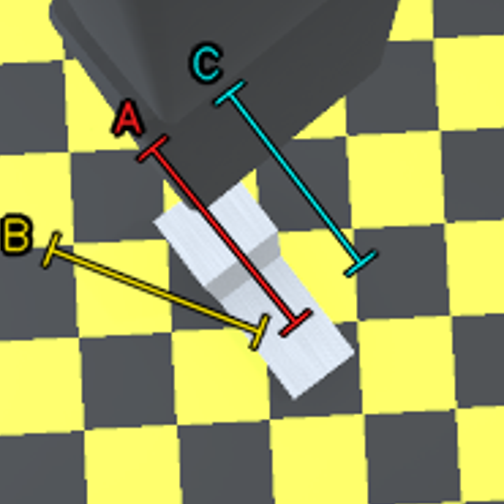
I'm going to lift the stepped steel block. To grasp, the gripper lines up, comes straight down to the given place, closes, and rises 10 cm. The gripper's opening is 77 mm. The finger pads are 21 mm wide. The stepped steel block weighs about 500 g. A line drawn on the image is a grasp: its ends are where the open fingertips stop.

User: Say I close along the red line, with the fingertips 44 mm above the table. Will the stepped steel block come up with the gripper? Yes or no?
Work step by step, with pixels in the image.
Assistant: Open fingertips: (152, 148) and (295, 323)
Way in: clear.
The fingers overlap it by 22 mm from their tips.
Width at the pads: 26 mm
Once gripped, the pads press on it head-on.
Weight: about 500 g
Center of mass: (239, 262), 8 mm horizontally from the middle of where it's gripped
The pads can hold that.
Answer: Yes
